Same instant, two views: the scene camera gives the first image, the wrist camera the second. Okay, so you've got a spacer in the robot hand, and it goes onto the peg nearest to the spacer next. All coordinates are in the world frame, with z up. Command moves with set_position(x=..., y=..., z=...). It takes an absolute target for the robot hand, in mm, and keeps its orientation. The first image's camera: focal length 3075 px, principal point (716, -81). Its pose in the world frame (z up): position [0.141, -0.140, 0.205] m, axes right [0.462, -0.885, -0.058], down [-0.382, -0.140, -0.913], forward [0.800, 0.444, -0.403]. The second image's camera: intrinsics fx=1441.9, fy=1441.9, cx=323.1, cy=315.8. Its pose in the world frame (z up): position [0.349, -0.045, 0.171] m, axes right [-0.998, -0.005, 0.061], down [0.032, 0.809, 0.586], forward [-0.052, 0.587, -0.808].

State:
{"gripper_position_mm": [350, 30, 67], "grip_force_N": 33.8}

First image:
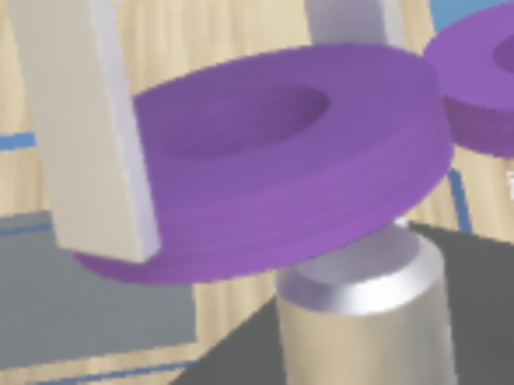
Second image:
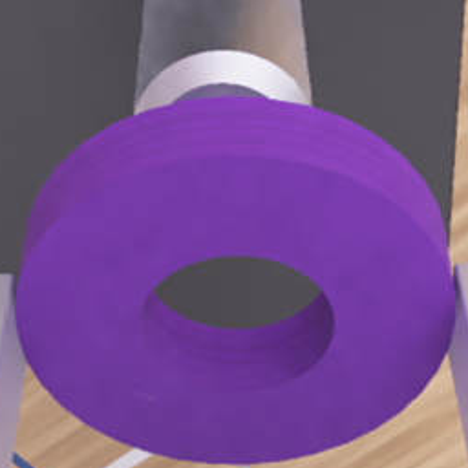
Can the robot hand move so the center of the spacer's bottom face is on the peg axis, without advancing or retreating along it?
set_position(x=351, y=20, z=67)

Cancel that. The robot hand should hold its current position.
set_position(x=350, y=30, z=67)
